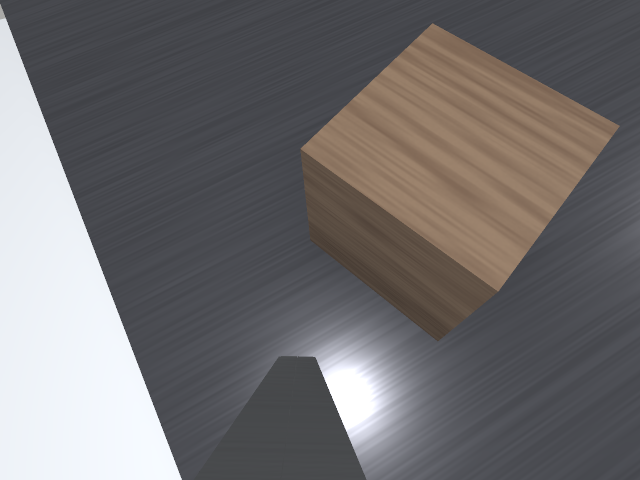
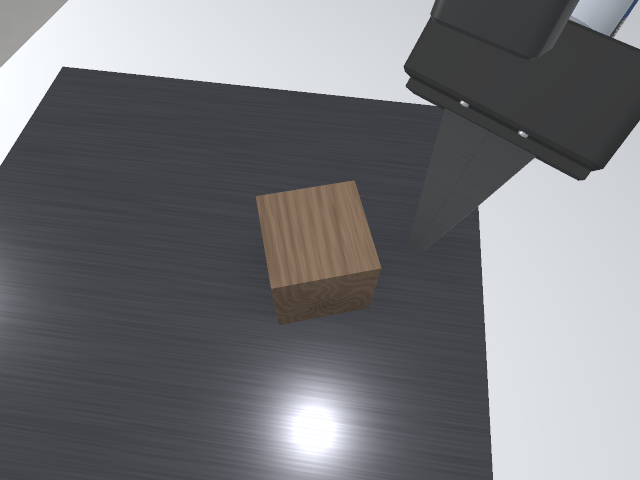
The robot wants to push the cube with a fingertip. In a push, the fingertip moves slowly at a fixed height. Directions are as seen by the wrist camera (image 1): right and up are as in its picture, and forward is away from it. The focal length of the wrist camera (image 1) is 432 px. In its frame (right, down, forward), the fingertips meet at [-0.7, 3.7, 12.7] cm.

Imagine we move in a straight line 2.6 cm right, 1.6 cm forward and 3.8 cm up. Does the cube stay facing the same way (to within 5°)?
No.
